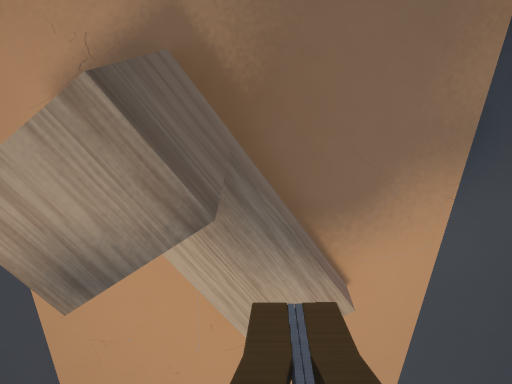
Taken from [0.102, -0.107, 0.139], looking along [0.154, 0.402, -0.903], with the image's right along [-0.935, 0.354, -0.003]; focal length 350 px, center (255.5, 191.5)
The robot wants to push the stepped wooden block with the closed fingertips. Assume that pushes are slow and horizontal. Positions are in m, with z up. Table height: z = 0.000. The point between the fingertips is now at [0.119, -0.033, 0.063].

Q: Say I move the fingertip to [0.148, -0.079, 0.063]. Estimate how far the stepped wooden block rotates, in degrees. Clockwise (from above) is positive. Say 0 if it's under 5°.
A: -6

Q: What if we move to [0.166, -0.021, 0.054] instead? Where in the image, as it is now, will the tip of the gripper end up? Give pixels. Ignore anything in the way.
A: [172, 357]

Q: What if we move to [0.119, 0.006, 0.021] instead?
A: [312, 305]
